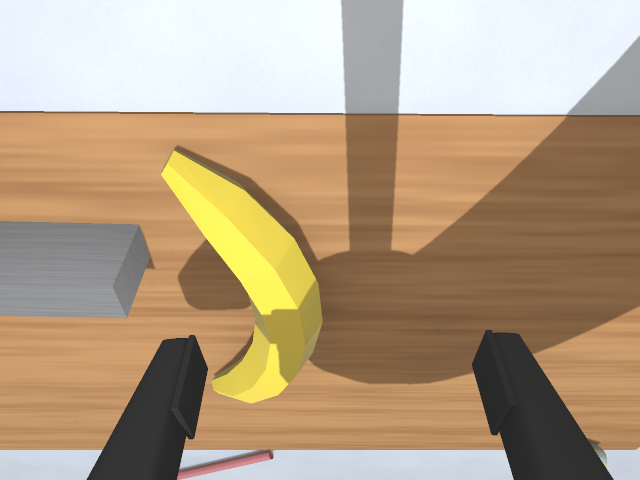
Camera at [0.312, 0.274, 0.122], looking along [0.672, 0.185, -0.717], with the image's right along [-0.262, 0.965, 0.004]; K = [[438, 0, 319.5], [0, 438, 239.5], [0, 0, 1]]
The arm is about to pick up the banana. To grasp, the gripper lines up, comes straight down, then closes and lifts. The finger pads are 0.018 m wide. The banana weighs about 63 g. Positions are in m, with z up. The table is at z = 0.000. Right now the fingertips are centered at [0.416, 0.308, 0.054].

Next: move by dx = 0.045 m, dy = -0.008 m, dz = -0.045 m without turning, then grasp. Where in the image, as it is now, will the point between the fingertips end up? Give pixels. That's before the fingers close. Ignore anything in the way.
[286, 309]

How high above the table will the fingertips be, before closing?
0.009 m

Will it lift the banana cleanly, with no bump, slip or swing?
Yes.
